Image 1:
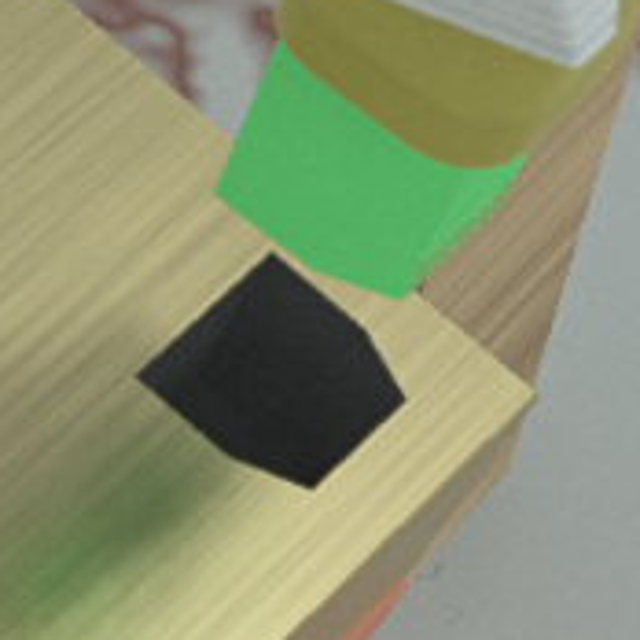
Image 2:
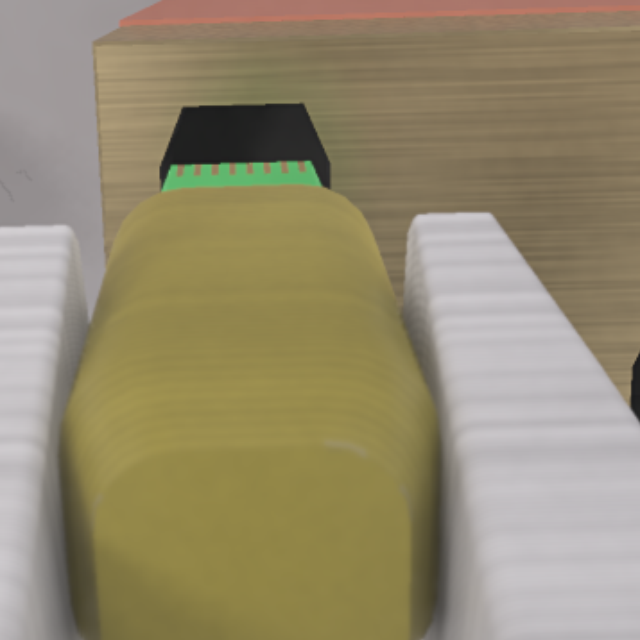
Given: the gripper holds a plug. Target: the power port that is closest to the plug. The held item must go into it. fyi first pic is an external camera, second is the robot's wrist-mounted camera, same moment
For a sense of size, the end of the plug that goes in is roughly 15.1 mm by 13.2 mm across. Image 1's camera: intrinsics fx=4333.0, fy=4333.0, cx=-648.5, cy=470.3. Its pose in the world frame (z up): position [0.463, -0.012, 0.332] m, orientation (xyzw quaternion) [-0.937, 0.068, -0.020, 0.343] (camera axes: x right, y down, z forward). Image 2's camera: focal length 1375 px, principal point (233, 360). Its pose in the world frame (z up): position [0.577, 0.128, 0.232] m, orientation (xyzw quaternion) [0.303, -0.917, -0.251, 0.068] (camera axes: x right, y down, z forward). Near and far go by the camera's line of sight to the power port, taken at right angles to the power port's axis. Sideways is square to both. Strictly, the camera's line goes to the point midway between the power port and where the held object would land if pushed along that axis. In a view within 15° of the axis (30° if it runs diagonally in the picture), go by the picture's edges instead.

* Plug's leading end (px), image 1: (365, 193)
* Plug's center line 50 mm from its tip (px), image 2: (252, 561)
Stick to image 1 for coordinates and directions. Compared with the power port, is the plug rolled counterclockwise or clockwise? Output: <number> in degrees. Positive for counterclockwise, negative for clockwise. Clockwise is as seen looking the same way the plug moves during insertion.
0
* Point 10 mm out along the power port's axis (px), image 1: (333, 297)
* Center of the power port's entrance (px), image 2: (245, 180)
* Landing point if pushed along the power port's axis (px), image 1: (257, 364)
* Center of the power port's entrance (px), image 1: (281, 378)
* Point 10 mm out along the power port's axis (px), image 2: (241, 199)
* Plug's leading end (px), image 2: (243, 246)
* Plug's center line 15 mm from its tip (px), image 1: (435, 47)
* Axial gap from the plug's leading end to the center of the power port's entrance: 20.3 mm
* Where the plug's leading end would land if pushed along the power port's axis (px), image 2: (249, 199)
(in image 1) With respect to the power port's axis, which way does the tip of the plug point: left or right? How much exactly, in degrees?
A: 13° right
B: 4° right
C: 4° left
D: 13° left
B
